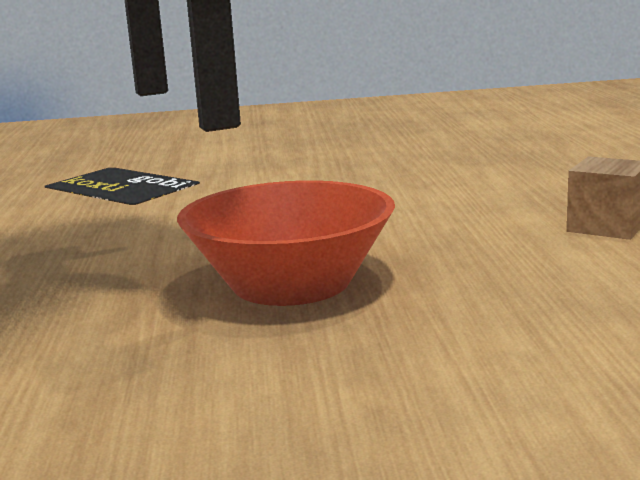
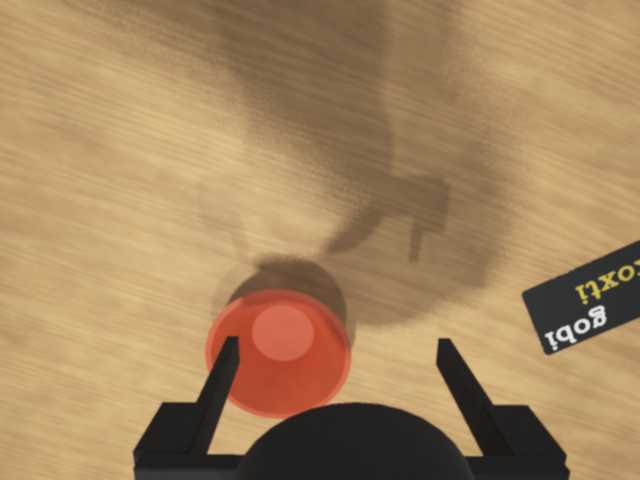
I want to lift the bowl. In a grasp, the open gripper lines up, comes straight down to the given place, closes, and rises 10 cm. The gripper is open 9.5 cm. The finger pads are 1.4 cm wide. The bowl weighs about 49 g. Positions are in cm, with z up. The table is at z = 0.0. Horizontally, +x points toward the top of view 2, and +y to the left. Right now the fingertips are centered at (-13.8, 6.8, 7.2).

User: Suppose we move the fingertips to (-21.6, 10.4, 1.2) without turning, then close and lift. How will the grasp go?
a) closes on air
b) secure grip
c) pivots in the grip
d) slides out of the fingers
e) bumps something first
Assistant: d

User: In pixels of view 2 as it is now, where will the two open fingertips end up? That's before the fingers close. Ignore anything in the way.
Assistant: (212, 401) and (350, 403)

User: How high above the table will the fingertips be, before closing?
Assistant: 1.2 cm
